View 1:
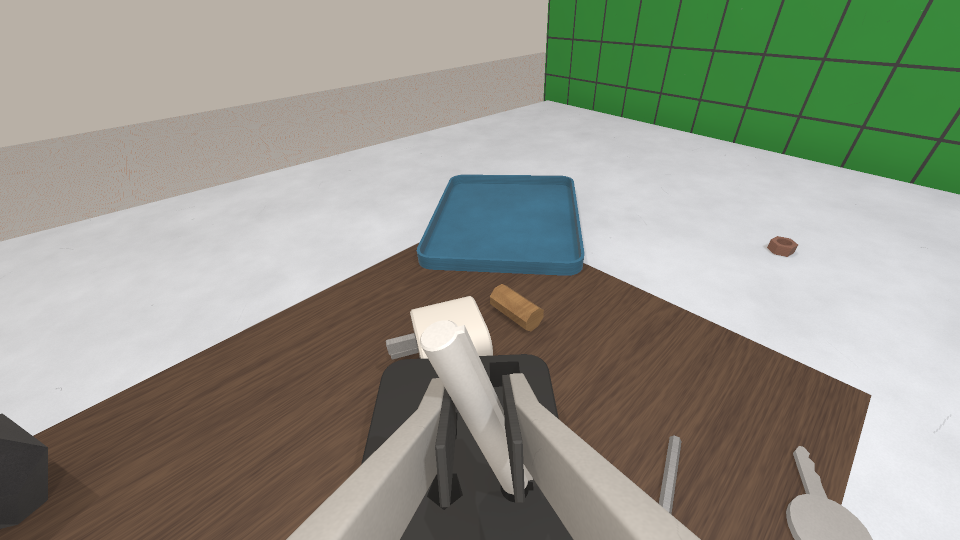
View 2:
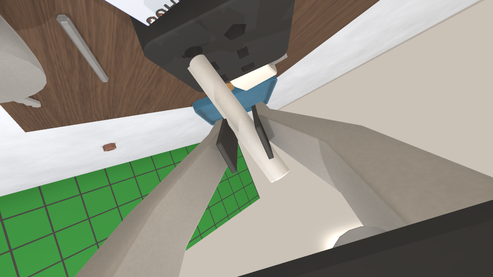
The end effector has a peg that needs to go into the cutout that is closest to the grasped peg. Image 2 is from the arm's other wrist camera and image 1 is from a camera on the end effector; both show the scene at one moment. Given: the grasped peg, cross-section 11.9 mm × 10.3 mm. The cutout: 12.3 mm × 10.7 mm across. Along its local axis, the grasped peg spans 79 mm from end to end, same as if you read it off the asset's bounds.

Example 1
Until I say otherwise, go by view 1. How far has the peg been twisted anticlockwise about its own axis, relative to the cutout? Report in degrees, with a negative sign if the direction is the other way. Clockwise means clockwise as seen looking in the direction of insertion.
1
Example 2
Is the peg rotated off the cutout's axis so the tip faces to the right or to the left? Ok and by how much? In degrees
Right, 14 deg
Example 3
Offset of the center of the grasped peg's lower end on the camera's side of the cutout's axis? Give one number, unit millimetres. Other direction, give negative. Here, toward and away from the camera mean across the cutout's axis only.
-0.1
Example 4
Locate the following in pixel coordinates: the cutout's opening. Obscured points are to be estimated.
(514, 486)
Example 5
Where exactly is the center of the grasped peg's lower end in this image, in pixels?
(514, 479)
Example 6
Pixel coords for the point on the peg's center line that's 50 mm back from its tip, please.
(473, 400)
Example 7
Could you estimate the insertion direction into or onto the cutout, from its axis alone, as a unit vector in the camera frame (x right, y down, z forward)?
[0.05, 0.80, 0.60]
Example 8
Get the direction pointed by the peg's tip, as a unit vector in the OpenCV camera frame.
[0.29, 0.77, 0.56]
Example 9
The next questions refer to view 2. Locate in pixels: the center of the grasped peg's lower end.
(197, 60)
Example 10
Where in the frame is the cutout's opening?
(193, 52)
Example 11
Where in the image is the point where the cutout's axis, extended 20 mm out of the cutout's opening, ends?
(206, 84)
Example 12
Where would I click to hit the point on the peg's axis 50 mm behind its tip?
(249, 131)
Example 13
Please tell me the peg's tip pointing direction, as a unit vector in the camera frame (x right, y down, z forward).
[-0.59, -0.80, 0.08]
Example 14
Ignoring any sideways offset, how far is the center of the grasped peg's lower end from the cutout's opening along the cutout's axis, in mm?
5.4 mm
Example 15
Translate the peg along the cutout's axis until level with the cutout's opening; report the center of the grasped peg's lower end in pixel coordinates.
(193, 52)
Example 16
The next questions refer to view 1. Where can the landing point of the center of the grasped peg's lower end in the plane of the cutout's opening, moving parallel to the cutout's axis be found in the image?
(514, 486)
